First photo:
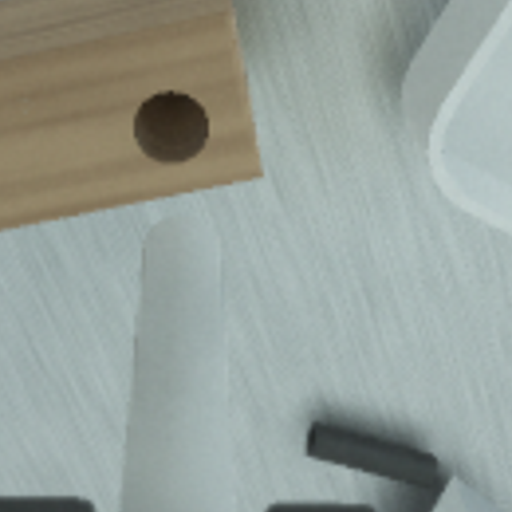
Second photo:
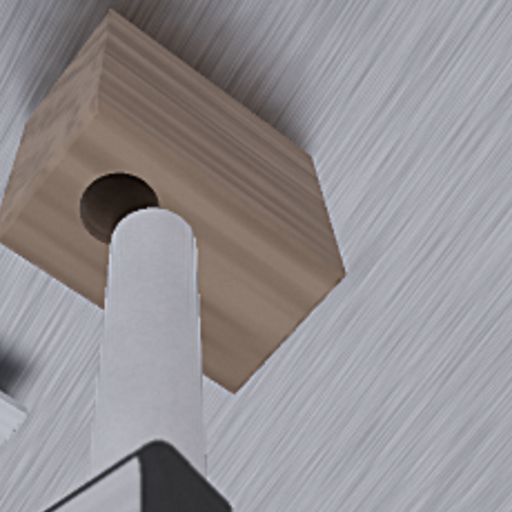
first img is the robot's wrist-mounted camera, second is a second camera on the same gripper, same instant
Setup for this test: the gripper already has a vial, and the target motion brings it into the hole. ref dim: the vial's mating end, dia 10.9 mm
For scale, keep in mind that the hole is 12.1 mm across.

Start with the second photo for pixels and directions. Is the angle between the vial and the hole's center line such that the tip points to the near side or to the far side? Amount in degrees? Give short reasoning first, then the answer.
If it were straight, the vial would be seen about 26° from end-on
It's seen about 26° from end-on
Its rear end leans 26 - 26 = 0°
Answer: 0 degrees

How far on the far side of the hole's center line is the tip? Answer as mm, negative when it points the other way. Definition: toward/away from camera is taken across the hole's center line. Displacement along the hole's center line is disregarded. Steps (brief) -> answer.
The second photo: tip at (153, 243), hole at (119, 210)
The first photo: tip at (181, 248), hole at (171, 128)
Let g be the gap along the axis, d the offset away from the second photo's camera, and s the offset to the right in the second photo
s ≈ 4.9 mm
In the second photo it looks 3.9 mm out along the axis: 0.41 g + 0.91 d - 0.03 s = 3.9
In the first photo it looks 16.5 mm out along the axis: 0.33 g - 0.61 d + 0.72 s = 16.5
Solving: g = 25.9 mm, d = -7.2 mm
Answer: -7.2
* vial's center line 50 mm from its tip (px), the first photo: (178, 468)
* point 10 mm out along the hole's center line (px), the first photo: (169, 150)
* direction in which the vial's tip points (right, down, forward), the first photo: [-0.01, -0.46, 0.89]
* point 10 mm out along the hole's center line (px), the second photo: (117, 239)
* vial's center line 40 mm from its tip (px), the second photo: (148, 424)
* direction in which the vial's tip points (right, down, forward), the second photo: [0.00, -0.46, 0.89]
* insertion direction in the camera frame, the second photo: [0.00, -0.46, 0.89]
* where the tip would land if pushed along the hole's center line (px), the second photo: (155, 166)
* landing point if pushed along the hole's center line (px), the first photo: (183, 178)

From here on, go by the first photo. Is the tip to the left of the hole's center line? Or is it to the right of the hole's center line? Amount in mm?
right, 2.2 mm
